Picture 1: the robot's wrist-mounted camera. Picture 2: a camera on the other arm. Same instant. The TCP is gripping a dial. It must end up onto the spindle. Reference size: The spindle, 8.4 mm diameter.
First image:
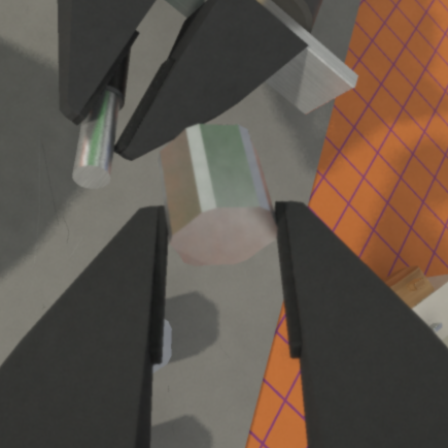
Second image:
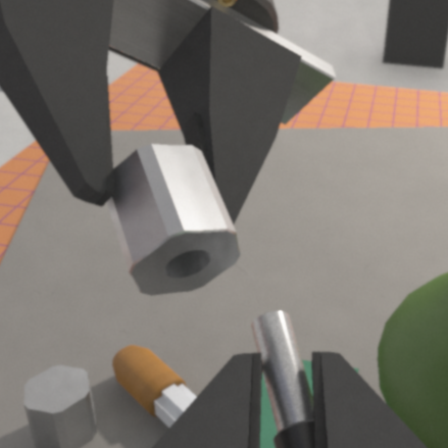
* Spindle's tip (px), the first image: (91, 177)
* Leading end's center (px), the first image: (208, 154)
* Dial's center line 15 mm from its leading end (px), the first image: (220, 214)
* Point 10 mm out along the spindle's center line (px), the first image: (85, 214)
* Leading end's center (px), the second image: (188, 264)
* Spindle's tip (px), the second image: (270, 321)
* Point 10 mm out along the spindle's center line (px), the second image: (259, 282)
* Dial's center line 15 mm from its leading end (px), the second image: (164, 200)
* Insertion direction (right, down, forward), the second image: [0.27, 0.77, -0.58]
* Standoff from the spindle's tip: 2.5 mm
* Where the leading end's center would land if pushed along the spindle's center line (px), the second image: (190, 275)
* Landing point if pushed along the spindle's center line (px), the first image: (208, 145)
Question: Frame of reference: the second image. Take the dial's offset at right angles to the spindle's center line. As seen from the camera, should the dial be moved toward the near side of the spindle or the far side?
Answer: far
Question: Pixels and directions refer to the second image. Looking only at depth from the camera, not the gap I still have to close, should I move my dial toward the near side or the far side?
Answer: Toward the far side.
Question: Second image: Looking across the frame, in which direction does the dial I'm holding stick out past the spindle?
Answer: To the left.
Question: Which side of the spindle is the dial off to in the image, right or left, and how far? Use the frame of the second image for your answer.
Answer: Left, 13.0 mm
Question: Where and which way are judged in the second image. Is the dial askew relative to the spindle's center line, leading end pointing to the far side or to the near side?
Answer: Far side
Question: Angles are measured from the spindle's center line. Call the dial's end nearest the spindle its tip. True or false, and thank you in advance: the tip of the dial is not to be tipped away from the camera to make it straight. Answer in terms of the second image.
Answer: True
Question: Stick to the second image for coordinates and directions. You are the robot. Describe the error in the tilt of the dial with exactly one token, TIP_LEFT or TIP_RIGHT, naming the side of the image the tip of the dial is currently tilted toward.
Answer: TIP_RIGHT
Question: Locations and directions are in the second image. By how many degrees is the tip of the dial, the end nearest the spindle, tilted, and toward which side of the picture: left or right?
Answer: 8° to the right
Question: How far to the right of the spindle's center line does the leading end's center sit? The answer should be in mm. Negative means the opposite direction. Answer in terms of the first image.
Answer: +24.7
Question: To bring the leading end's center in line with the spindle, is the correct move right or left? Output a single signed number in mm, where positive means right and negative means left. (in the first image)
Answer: -24.7
